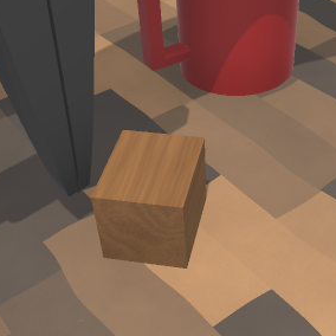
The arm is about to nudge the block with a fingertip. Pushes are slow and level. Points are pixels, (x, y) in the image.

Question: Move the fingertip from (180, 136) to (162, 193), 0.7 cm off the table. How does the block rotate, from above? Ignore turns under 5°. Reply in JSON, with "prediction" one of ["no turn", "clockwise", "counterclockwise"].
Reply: {"prediction": "no turn"}
